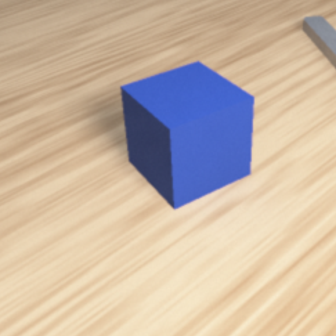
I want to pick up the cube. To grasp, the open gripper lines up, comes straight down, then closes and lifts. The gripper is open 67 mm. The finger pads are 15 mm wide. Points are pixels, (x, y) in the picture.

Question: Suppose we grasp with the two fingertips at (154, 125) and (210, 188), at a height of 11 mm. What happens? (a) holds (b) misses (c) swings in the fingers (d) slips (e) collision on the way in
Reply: a
